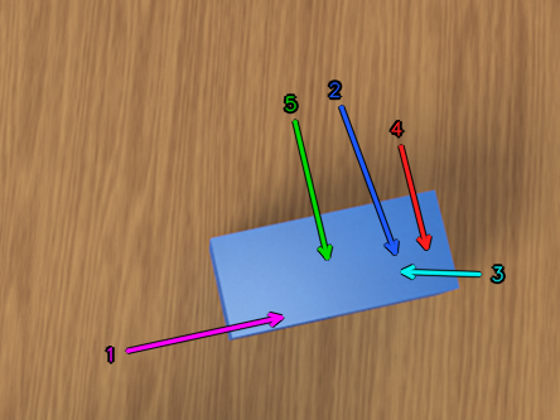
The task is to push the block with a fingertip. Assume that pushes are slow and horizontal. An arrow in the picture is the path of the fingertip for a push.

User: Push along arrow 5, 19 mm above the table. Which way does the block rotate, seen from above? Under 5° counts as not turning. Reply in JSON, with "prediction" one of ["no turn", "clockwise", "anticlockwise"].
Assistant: {"prediction": "no turn"}

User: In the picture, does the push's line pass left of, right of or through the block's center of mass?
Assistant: Through it

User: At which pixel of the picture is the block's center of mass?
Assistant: (328, 268)
